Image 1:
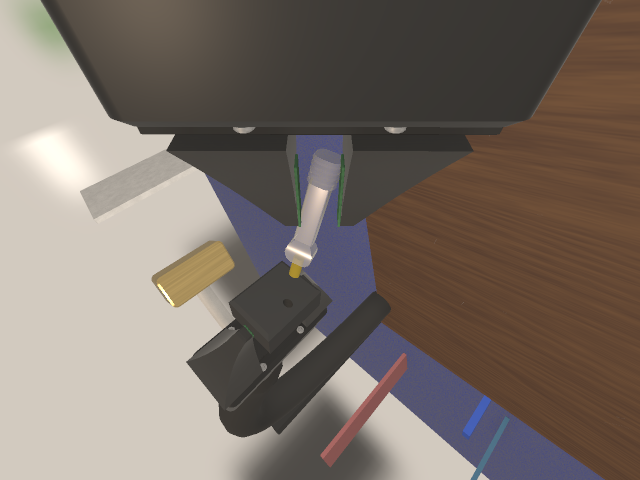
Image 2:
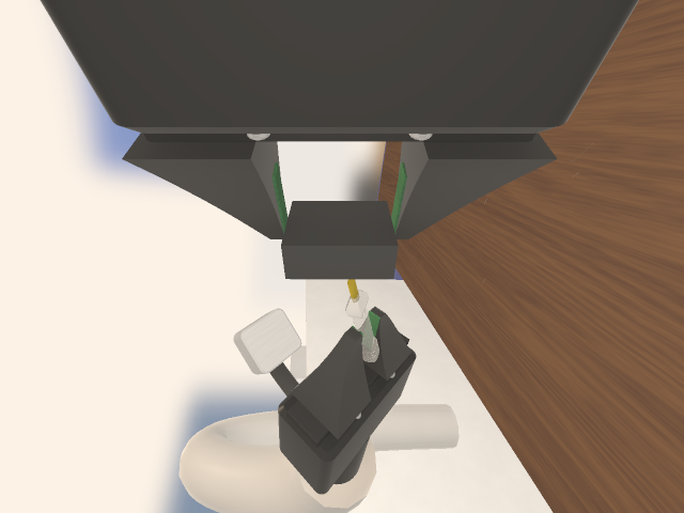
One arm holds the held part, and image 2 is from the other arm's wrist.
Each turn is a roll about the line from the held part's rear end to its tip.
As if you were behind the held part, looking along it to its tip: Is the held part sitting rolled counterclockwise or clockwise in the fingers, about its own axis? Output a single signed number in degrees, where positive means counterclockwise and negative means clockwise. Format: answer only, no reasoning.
-20
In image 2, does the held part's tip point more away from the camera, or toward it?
toward
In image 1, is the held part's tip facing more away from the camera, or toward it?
away
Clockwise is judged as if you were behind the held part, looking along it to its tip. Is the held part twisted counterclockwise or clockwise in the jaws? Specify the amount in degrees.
20° clockwise
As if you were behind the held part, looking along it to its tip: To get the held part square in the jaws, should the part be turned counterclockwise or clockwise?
counterclockwise
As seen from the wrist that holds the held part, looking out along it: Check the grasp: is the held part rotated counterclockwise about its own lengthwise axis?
no
